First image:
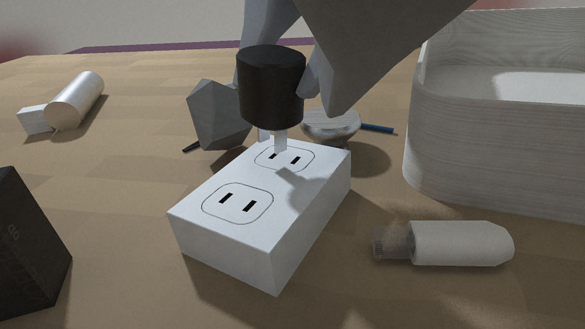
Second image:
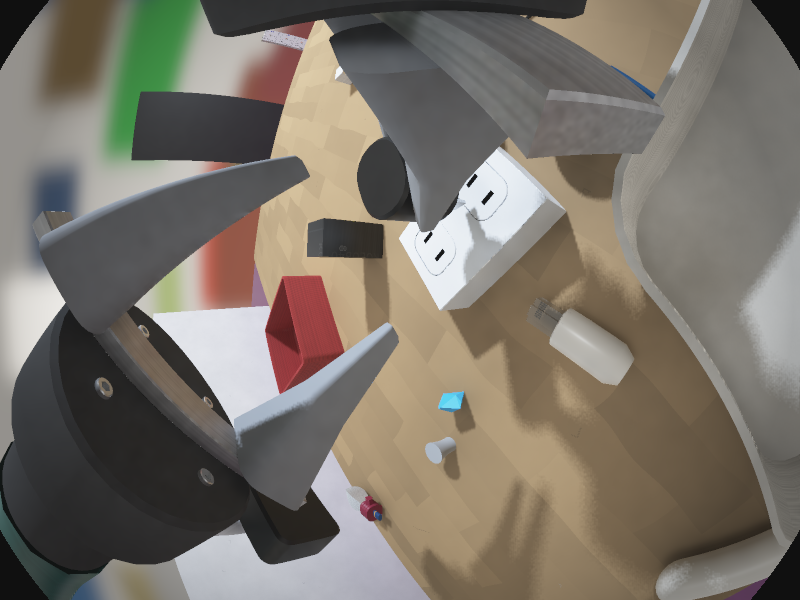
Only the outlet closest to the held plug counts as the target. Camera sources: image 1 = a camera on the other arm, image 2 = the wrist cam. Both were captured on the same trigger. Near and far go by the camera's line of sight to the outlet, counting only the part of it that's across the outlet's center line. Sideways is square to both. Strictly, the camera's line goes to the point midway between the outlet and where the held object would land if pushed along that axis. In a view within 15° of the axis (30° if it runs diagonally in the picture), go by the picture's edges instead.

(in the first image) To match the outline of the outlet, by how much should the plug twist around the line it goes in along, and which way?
Anticlockwise, 18.8°.

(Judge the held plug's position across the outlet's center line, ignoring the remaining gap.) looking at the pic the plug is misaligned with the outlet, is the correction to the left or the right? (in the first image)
to the right

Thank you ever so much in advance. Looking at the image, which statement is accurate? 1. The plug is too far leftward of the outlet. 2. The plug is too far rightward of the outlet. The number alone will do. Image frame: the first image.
1

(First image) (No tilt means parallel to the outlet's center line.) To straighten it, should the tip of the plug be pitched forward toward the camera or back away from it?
The tip should be pitched forward toward the camera.

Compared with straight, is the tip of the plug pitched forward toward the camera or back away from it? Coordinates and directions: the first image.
The tip is pitched back away from the camera.

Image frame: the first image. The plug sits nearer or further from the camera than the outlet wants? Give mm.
Nearer, 5 mm.

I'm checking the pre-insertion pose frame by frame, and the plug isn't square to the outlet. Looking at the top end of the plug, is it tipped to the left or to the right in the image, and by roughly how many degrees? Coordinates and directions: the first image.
To the right, about 5.8°

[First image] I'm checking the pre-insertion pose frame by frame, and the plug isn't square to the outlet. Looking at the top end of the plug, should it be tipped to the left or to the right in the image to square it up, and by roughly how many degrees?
To the left, about 5.8°

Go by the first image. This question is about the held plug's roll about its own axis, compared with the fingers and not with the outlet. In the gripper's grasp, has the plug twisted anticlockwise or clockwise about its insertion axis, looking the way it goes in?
Clockwise

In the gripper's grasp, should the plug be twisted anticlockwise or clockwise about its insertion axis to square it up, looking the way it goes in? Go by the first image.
Anticlockwise
